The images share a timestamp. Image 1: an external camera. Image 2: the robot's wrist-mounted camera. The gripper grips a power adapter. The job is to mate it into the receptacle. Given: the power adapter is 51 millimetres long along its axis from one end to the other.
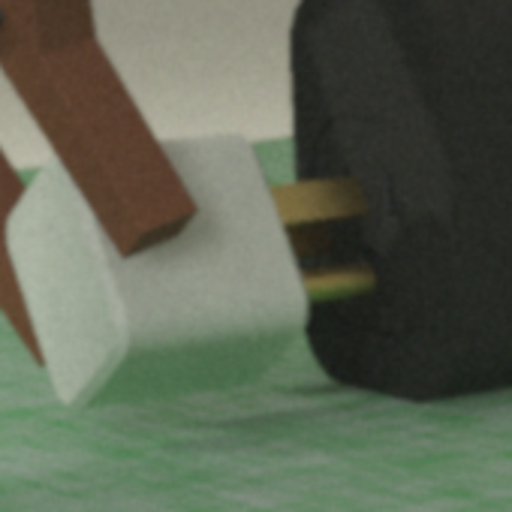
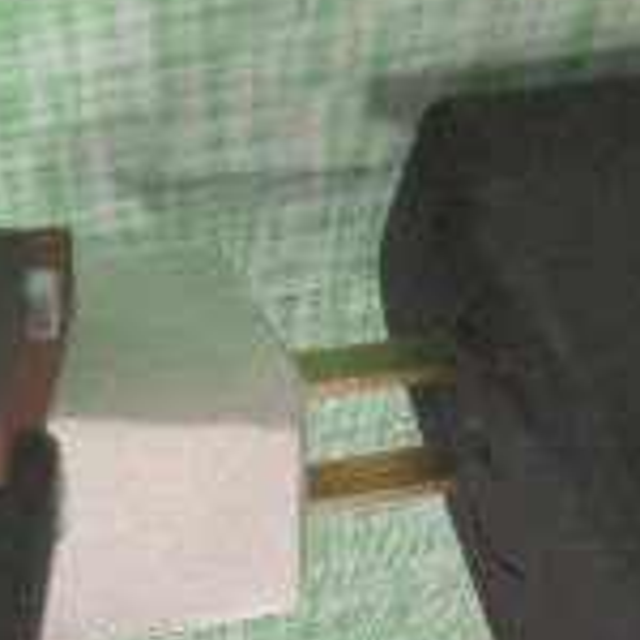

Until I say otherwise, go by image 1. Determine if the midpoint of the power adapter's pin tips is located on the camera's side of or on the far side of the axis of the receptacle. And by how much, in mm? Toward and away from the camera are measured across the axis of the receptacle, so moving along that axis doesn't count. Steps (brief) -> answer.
Image 1: tip at [357, 245], receptacle at [368, 225]
Image 2: tip at [429, 385], receptacle at [483, 383]
Let g be the gap along the axis, d the offset away from image 1's camera, and s the offset downward in image 1
s ≈ 2.8 mm
In image 1 it looks 2.1 mm out along the axis: 0.84 g + 0.54 d = 2.1
In image 2 it looks 5.6 mm out along the axis: 0.93 g - 0.31 d + 0.21 s = 5.6
Solving: g = 4.4 mm, d = -3.0 mm
Final answer: 3.0 mm to the camera's side
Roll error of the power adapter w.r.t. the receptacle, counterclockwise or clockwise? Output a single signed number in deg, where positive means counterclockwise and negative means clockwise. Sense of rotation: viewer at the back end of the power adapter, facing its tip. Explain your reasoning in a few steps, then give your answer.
Across its tip, its midline runs from [339, 198] to [374, 291]
Matched to the receptacle, that would run from [354, 192] to [359, 297]
So it's rolled about 34° counterclockwise
Final answer: 34
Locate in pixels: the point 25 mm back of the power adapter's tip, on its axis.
[214, 262]
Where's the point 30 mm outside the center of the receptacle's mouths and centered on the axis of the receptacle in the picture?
[201, 246]
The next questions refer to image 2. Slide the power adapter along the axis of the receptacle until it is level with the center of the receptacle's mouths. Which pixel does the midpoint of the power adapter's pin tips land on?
[468, 379]
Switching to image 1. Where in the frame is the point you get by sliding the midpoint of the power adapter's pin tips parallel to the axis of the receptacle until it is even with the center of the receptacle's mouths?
[380, 241]
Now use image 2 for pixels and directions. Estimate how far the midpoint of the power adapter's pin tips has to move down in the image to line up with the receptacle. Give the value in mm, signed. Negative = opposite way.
0.7
